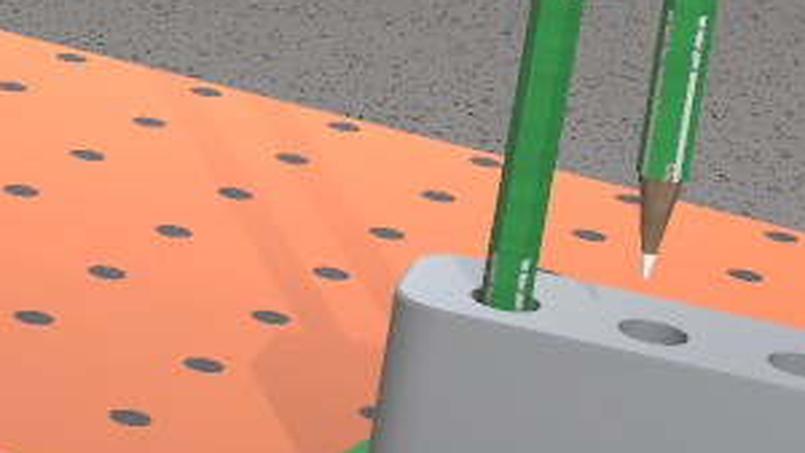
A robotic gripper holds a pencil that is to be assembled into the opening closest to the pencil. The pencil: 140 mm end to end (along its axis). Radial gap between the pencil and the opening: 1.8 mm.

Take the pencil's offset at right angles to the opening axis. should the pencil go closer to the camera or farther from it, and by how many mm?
farther from the camera, 8 mm
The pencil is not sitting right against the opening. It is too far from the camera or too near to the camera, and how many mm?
Too near to the camera, by 8 mm.
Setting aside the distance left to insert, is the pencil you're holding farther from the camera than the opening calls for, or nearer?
Nearer
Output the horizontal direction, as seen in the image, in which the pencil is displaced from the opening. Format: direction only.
left
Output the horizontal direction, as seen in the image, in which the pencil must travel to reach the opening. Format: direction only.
right
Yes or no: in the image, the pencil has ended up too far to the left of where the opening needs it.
Yes
